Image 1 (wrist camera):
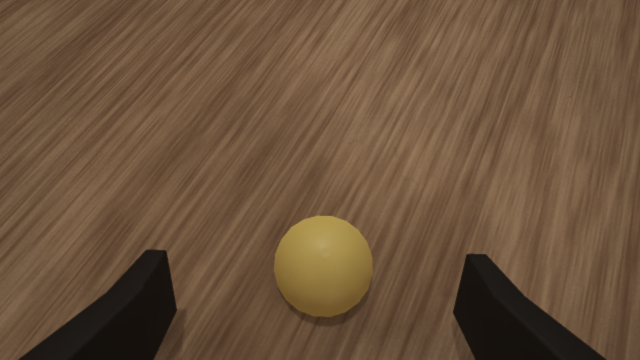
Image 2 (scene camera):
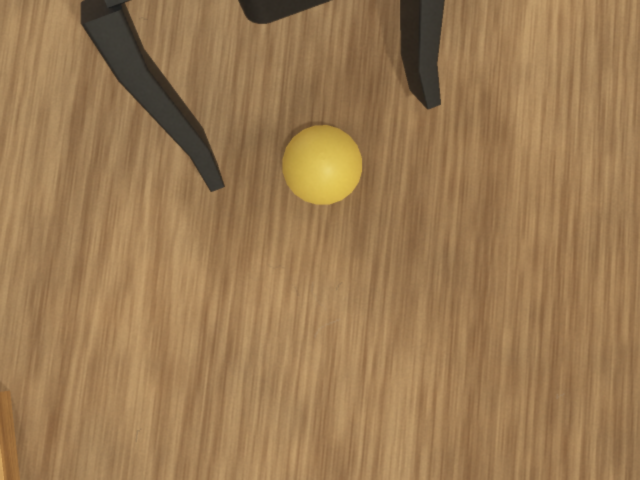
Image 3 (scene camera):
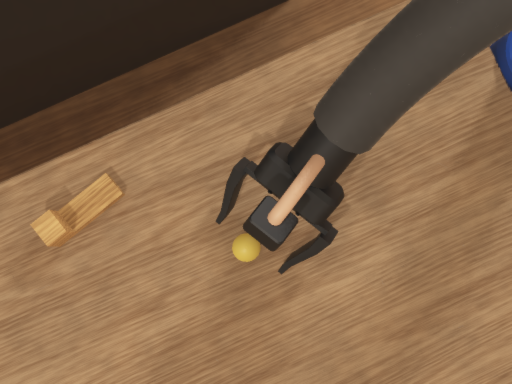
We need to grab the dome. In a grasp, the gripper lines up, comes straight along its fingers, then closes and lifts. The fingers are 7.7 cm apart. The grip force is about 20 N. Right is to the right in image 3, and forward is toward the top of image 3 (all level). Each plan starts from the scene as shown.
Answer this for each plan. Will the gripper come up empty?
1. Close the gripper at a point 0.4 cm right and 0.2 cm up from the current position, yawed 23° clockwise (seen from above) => Yes.
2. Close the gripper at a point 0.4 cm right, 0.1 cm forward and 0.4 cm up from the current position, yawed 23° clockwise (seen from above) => Yes.
